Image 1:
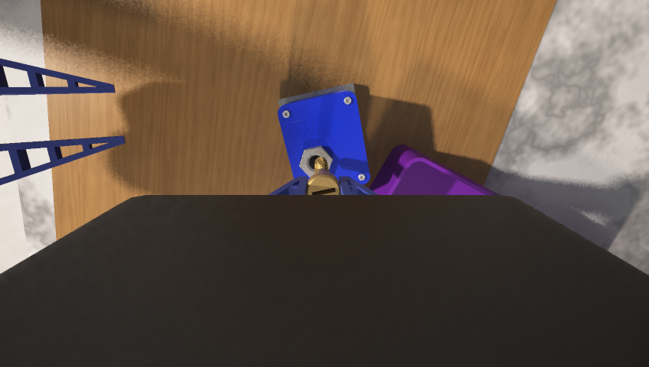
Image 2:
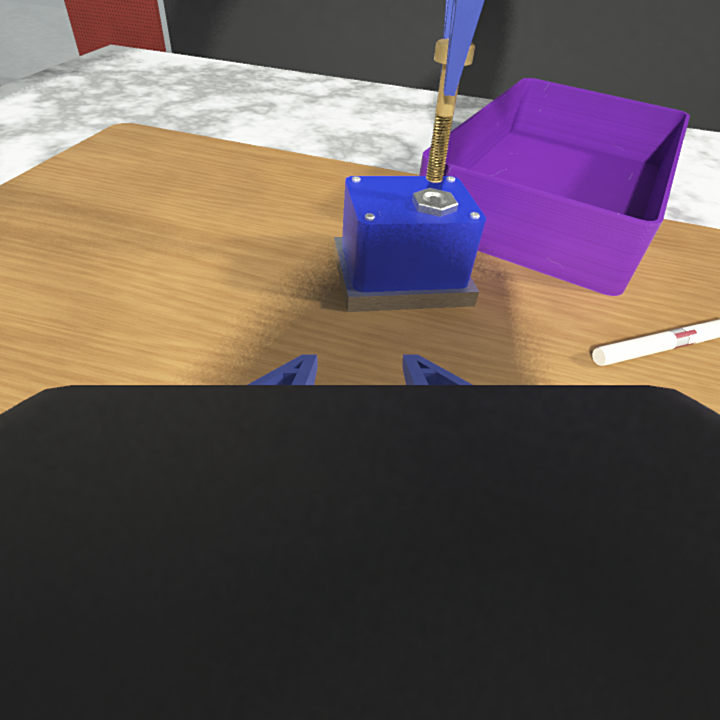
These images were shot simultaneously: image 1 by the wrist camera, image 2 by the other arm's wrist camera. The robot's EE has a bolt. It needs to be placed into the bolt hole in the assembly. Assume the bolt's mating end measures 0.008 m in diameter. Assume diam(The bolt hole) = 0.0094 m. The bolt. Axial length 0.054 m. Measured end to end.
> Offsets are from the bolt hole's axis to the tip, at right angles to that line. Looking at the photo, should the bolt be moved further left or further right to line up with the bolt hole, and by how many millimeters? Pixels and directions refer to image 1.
Further left, 3.2 mm

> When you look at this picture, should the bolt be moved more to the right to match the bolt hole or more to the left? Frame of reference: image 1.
left

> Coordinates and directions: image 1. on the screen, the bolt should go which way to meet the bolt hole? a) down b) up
a

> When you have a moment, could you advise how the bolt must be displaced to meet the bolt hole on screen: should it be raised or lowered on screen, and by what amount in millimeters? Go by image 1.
Lowered, 1.9 mm
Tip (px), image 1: (320, 163)
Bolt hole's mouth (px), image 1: (315, 162)
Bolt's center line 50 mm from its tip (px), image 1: (323, 189)
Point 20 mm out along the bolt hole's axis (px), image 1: (315, 171)
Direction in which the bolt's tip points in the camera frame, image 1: [-0.03, -0.29, 0.96]
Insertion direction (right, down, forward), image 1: [0.00, -0.30, 0.95]
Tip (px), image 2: (434, 179)
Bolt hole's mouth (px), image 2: (435, 197)
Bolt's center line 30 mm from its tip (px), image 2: (445, 109)
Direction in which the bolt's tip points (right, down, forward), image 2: [-0.06, 0.74, 0.67]
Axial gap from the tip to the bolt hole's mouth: 7.4 mm
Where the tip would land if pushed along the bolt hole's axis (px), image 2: (431, 194)
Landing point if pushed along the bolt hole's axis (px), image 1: (320, 160)
